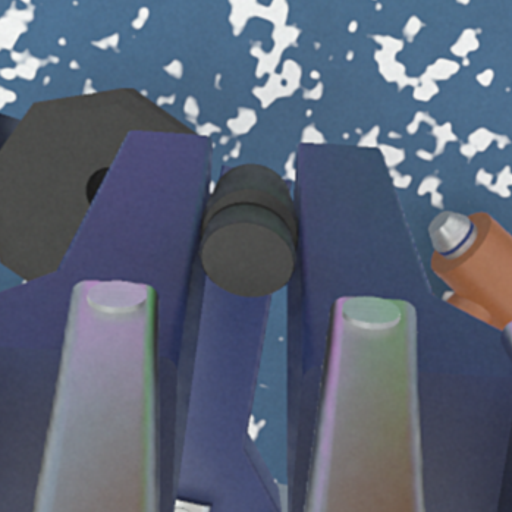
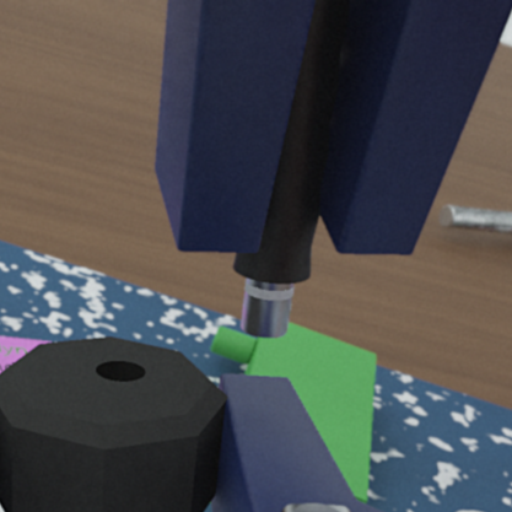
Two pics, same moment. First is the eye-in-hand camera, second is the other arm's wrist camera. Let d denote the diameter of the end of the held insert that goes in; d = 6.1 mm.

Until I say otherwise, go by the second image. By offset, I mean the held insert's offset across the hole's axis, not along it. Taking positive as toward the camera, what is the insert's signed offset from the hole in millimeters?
-5 mm
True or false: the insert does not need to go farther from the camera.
True
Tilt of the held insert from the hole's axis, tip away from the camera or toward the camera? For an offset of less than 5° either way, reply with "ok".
ok
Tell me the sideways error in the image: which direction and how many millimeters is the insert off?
Right, 18 mm
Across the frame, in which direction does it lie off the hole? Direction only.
right
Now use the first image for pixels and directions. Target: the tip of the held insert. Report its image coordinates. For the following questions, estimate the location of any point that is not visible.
x=251, y=198
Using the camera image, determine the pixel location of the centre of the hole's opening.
x=110, y=191
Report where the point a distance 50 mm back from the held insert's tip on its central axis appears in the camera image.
x=248, y=248
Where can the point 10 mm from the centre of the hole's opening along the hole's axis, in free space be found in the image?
x=100, y=197
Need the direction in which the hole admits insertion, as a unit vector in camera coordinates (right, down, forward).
[-0.03, -0.12, 0.99]
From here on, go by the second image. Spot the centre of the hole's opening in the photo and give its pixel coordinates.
x=120, y=371
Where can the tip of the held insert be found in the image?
x=264, y=329
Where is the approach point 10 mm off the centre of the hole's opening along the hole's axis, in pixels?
x=124, y=297
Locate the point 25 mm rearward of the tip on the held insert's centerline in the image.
x=289, y=133
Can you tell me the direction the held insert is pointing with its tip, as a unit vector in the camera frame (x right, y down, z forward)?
[-0.07, 0.88, 0.47]
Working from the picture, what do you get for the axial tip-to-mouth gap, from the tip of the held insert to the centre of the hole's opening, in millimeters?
5 mm
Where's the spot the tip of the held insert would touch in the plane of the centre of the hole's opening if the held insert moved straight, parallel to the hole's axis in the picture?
x=259, y=366
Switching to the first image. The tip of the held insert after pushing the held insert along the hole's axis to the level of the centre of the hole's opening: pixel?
x=252, y=194
